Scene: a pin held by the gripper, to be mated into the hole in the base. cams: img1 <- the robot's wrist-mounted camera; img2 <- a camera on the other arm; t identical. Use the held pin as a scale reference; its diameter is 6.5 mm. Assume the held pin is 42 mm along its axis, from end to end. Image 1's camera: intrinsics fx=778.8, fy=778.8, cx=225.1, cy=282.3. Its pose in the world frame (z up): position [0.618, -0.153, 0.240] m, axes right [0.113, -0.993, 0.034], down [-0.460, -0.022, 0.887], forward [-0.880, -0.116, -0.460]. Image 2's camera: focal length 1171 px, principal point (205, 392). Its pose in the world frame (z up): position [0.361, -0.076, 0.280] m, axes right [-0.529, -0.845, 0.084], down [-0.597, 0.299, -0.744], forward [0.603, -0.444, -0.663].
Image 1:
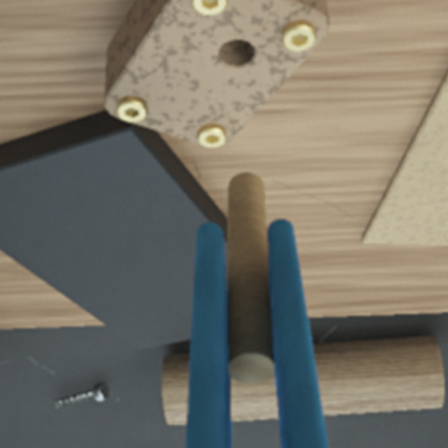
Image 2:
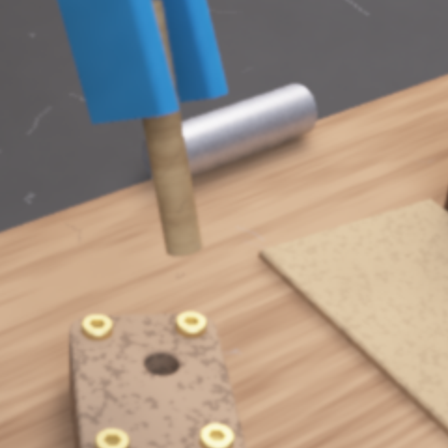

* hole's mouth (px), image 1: (237, 54)
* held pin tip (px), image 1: (246, 187)
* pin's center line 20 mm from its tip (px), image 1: (248, 261)
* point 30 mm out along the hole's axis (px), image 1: (244, 184)
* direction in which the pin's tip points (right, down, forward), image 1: [0.00, -0.68, 0.73]
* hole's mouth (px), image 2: (161, 362)
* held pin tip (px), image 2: (184, 249)
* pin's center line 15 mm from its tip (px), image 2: (170, 168)
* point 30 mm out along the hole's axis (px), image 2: (171, 234)
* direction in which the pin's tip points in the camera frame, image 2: [0.15, 0.87, 0.46]
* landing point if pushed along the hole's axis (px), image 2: (173, 370)
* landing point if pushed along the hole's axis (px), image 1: (239, 66)

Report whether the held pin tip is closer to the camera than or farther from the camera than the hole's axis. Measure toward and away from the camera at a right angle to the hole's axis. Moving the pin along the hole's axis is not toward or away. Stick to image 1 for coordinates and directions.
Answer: farther

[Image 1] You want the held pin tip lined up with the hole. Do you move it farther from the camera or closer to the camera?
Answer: closer

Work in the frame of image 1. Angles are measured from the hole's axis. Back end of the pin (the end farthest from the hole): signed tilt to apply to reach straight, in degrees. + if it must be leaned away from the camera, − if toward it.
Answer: 19°

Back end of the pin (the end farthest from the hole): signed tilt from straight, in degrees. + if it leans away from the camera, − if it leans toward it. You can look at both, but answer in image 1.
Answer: -19°

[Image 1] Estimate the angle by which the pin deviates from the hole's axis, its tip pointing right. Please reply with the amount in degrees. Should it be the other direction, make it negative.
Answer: 1

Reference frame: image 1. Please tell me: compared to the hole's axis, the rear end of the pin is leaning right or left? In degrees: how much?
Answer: 1 deg left

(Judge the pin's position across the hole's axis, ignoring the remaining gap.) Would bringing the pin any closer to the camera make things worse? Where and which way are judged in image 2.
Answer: Yes

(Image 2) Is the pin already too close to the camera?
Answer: Yes
